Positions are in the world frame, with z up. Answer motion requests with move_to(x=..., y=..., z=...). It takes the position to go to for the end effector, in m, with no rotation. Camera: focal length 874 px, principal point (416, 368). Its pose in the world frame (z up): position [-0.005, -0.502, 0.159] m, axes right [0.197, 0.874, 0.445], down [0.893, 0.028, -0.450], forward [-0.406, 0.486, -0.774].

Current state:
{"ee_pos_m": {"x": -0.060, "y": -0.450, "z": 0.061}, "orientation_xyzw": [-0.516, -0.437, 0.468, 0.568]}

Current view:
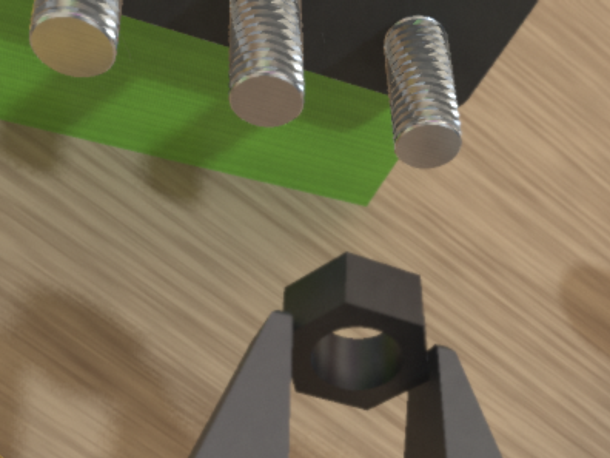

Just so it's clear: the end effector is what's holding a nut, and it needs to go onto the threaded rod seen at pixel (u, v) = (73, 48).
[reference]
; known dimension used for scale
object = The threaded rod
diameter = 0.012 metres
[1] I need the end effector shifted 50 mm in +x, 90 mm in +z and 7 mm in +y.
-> move_to(x=-0.010, y=-0.443, z=0.151)

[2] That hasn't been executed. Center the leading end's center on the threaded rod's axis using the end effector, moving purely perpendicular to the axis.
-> move_to(x=-0.065, y=-0.492, z=0.062)
